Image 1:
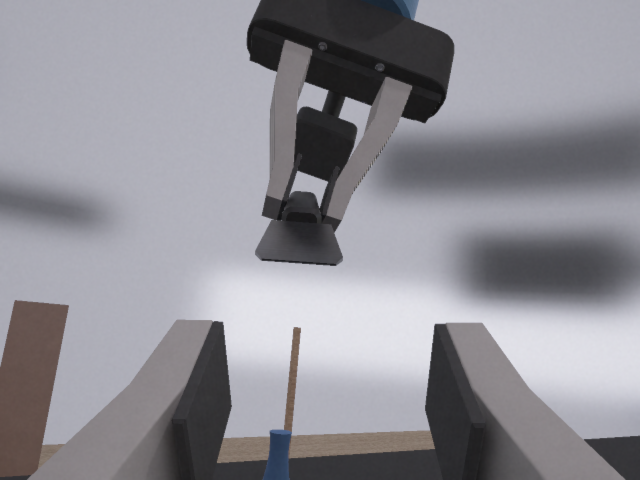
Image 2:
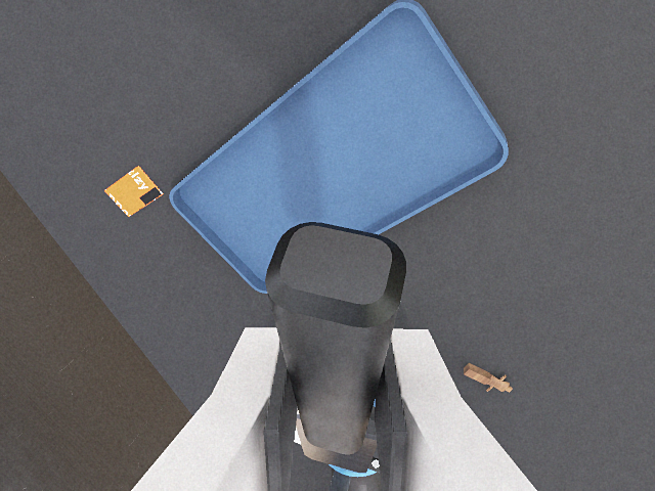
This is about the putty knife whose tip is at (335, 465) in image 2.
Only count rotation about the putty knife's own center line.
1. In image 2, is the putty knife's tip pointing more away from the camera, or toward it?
away
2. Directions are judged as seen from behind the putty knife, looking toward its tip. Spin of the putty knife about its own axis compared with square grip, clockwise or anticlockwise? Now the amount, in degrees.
clockwise, 14°
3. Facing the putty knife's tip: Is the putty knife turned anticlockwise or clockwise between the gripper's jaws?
anticlockwise
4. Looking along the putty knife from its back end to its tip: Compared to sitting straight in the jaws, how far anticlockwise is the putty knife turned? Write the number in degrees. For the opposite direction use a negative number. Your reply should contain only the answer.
-14
